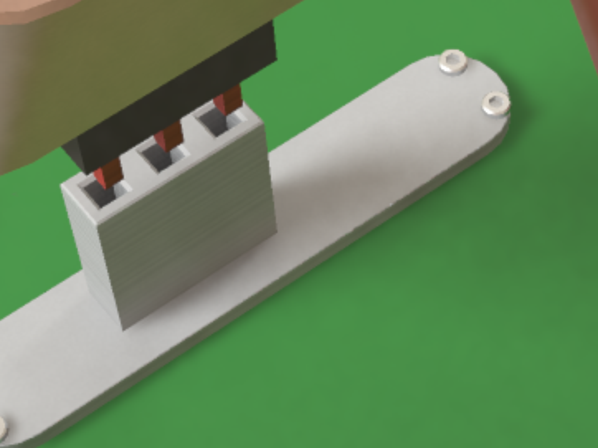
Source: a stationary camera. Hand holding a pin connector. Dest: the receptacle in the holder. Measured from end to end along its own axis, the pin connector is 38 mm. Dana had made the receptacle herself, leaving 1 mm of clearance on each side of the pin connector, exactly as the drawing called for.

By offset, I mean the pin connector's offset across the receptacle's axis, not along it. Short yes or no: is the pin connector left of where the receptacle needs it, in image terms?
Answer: No
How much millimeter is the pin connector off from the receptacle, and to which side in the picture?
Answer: 1.4 mm to the right
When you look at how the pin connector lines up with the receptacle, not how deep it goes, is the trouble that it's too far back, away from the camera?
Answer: No
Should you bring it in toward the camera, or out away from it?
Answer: Out away from it
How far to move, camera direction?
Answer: 6.7 mm away from the camera.
